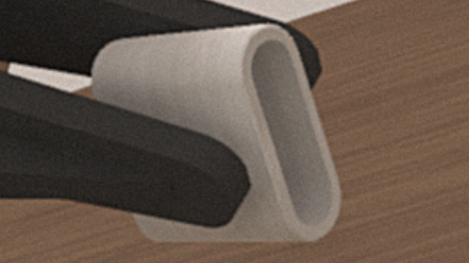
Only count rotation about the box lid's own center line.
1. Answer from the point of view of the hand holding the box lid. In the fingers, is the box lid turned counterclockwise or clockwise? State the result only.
counterclockwise
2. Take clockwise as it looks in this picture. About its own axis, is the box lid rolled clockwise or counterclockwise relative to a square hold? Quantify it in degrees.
20.8° clockwise
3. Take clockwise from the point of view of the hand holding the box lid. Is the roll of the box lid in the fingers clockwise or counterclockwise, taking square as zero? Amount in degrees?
20.8° counterclockwise
